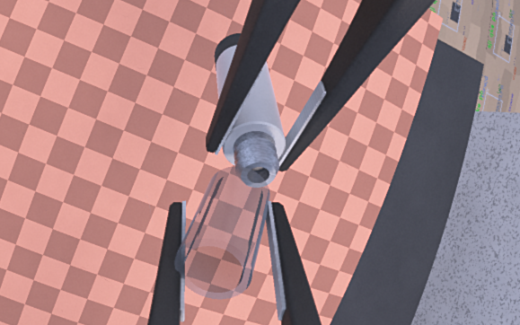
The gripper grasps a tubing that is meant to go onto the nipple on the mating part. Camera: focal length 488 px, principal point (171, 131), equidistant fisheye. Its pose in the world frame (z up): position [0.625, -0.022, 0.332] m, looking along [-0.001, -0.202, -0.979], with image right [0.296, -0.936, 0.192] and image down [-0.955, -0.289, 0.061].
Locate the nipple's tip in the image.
(258, 175)

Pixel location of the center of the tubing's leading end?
(238, 194)

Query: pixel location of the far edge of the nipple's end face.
(259, 187)

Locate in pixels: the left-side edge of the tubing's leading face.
(208, 194)

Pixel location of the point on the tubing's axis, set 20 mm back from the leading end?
(226, 231)

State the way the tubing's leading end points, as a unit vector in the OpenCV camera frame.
[0.29, -0.40, 0.87]

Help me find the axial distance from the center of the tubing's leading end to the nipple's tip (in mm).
8.2

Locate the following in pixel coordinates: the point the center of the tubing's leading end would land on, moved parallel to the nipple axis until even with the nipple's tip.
(237, 175)

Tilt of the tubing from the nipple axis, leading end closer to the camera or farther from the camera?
Farther

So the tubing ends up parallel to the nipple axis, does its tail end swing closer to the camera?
No

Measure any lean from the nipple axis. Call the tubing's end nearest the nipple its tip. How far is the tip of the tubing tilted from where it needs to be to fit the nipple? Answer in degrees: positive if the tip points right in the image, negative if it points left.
+12°

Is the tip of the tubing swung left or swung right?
It's swung right.

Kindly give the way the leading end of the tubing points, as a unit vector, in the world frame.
[0.47, -0.33, -0.82]

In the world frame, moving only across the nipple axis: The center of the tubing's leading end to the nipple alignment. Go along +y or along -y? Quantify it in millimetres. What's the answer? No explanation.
6.4 mm -y
